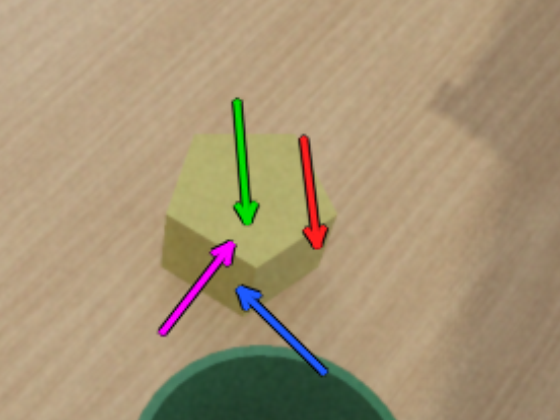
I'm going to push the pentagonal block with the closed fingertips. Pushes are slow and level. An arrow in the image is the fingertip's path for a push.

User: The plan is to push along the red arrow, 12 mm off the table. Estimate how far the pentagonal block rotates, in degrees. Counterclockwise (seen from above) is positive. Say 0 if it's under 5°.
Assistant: -46
